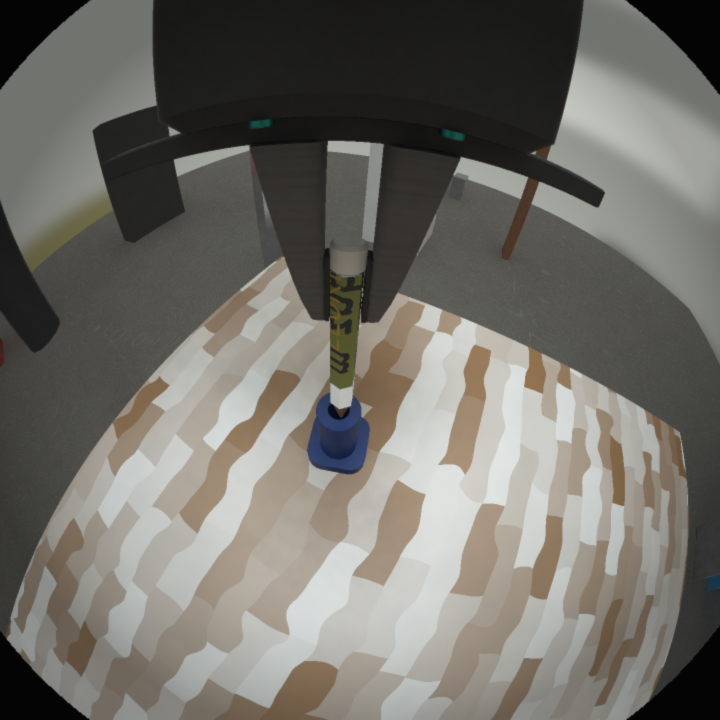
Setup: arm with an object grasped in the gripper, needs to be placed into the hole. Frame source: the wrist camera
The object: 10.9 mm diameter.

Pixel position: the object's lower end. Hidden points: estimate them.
(341,416)
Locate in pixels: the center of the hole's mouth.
(338,409)
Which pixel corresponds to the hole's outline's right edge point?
(349,410)
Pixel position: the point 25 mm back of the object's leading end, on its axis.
(342,387)
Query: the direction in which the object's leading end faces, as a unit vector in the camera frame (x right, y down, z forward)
[-0.07, 0.68, 0.73]
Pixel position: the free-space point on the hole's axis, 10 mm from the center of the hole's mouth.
(339,400)
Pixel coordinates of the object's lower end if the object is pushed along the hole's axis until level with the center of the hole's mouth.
(341,417)
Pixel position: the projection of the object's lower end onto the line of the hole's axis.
(338,408)
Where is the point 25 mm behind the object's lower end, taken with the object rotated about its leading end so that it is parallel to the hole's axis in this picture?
(341,390)
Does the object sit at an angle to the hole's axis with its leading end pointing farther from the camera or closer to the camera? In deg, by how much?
5° closer
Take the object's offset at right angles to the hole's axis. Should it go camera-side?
No.
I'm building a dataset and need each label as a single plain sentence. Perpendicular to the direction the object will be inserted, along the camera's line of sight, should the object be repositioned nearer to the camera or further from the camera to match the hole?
It should be repositioned further from the camera.
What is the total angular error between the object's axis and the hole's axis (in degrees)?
5
